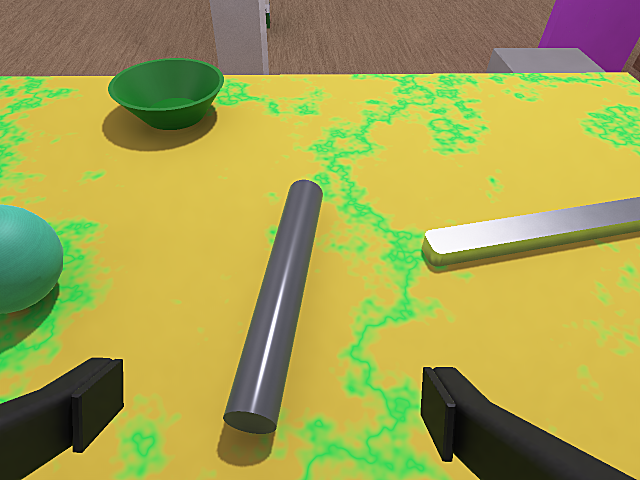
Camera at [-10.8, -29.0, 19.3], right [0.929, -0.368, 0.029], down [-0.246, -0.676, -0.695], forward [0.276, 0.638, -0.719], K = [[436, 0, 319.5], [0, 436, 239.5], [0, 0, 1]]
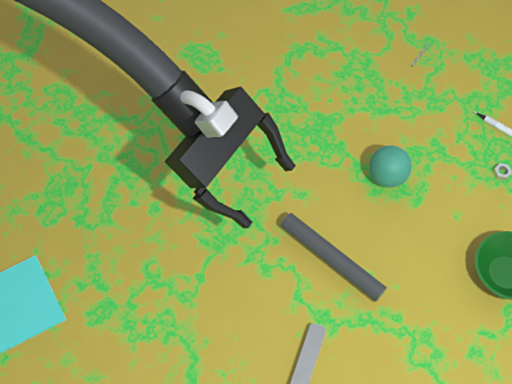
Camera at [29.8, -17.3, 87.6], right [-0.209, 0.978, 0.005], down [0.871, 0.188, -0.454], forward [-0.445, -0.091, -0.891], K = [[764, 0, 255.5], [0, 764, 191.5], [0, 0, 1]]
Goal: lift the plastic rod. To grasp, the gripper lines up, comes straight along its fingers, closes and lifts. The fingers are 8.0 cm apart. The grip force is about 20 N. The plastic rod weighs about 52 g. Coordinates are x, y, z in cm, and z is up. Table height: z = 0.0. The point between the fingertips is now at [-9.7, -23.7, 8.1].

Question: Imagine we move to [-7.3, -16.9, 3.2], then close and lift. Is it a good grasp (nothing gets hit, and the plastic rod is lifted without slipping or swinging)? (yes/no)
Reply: no

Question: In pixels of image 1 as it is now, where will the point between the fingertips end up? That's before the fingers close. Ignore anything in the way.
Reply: [285, 285]

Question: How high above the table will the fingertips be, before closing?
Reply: 3.2 cm

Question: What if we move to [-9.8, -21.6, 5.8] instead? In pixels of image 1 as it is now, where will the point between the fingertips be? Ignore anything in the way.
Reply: [254, 360]

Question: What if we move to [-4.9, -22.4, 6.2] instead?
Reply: [395, 330]
